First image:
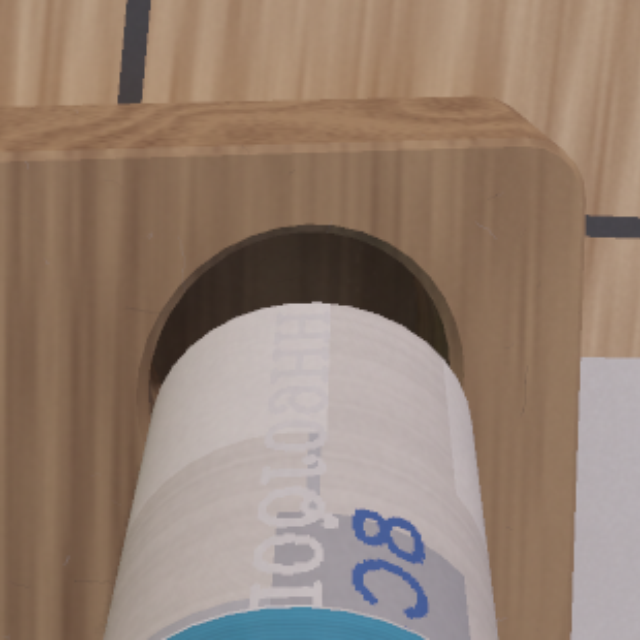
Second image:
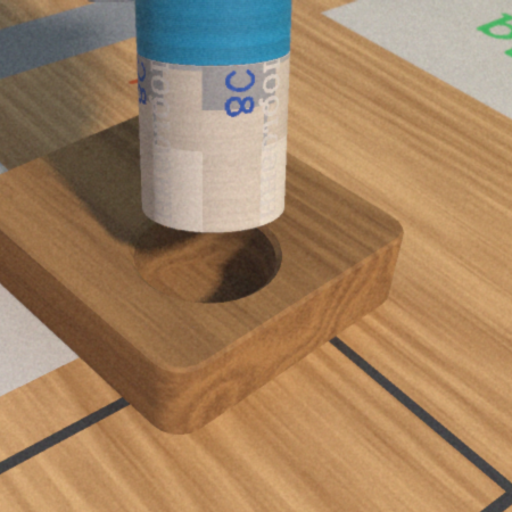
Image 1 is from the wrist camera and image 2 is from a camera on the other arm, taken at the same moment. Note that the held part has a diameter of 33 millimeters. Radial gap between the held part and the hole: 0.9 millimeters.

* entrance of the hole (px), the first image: (303, 385)
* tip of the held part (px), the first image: (311, 436)
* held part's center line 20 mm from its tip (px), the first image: (304, 598)
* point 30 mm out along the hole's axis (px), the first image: (346, 536)
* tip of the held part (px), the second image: (213, 207)
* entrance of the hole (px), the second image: (205, 250)
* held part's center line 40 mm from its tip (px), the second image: (213, 30)
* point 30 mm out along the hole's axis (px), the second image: (211, 145)
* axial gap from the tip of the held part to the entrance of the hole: 13.3 mm
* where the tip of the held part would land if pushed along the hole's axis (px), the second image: (210, 250)
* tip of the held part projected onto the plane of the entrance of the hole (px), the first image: (296, 379)
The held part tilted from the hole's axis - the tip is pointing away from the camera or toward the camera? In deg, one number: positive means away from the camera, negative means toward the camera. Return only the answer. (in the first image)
-11
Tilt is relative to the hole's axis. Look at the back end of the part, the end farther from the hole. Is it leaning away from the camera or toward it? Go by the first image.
Away
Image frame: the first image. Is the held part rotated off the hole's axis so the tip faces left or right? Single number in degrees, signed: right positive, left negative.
13
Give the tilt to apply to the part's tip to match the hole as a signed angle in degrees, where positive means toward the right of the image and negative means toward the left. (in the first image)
-13°
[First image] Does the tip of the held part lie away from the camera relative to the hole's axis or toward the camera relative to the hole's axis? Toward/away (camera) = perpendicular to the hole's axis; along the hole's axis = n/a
toward
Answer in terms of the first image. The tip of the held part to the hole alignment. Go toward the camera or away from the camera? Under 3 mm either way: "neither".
neither
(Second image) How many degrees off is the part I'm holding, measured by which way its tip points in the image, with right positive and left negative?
3°
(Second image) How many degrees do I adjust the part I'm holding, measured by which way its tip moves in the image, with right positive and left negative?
-3°
